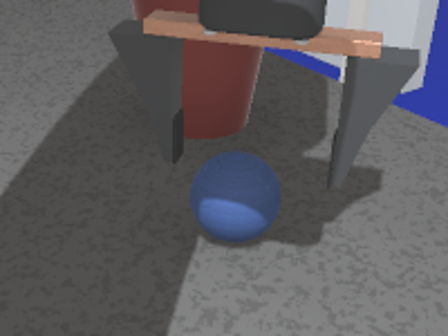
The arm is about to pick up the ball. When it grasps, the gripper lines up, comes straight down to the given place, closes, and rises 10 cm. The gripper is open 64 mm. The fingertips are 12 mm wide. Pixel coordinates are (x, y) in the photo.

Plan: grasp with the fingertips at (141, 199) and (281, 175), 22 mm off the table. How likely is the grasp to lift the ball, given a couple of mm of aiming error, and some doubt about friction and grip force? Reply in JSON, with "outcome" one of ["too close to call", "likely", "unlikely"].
{"outcome": "likely"}
